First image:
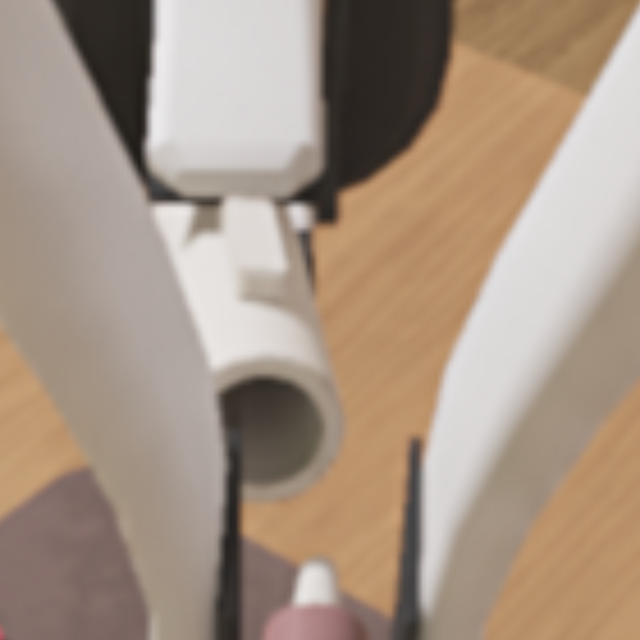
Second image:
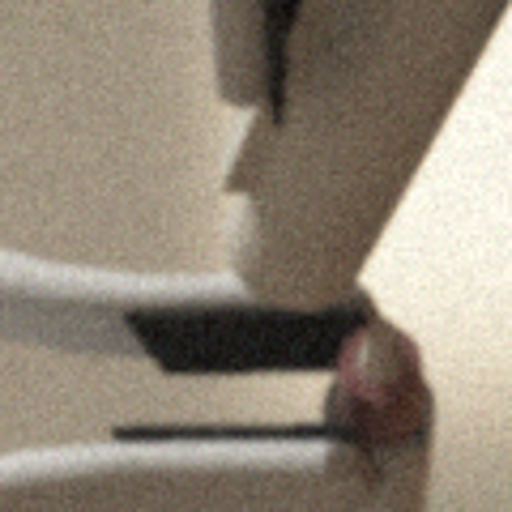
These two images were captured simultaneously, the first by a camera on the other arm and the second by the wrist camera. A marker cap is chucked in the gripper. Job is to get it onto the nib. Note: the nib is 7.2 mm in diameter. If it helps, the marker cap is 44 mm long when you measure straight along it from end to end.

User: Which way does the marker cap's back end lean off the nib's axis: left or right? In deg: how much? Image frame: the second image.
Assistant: 16° right
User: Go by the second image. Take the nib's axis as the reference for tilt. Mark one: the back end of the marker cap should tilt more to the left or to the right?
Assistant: left
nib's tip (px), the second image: (382, 331)
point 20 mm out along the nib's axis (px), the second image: (386, 216)
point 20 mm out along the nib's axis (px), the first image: (328, 374)
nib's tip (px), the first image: (319, 568)
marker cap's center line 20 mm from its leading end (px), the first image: (241, 314)
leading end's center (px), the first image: (262, 431)
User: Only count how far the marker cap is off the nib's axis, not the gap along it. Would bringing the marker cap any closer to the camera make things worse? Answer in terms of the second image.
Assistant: No
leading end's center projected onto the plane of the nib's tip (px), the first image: (258, 484)
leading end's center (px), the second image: (292, 248)
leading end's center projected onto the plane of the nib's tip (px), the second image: (294, 277)
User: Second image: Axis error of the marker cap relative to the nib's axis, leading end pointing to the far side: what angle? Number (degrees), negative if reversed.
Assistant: -6
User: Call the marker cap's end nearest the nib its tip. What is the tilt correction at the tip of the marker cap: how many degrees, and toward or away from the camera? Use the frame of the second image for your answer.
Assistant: 6° away from the camera
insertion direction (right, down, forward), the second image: [0.08, 0.51, 0.86]
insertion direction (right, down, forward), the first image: [-0.11, 0.70, -0.70]
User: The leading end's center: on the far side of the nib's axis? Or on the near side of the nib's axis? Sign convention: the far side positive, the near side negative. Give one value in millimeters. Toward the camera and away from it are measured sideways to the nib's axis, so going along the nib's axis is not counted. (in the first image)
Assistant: -6.8
